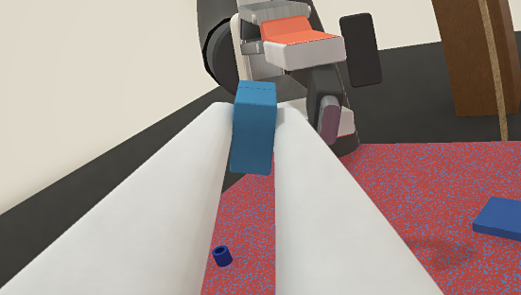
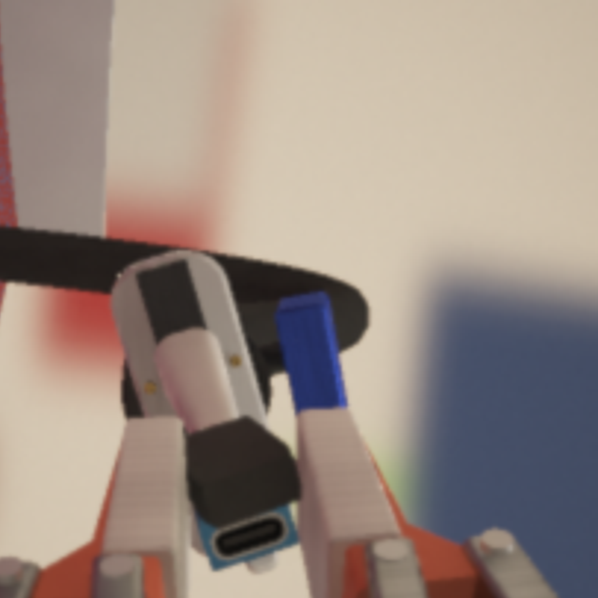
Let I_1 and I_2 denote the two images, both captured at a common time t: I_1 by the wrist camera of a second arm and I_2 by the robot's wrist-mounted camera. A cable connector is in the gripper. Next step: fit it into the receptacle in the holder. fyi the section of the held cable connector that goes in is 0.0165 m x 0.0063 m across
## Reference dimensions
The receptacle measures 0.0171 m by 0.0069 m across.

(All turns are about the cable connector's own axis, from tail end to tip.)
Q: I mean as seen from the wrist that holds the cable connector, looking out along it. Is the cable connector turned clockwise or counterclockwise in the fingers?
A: Counterclockwise
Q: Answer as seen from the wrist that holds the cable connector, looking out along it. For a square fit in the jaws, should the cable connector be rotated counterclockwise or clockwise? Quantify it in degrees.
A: 13° clockwise
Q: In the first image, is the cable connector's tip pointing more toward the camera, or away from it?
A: Toward
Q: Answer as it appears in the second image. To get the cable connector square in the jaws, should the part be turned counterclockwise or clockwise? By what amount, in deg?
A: 13° clockwise
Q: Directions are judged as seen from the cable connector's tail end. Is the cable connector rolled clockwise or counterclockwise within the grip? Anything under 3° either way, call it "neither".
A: Counterclockwise
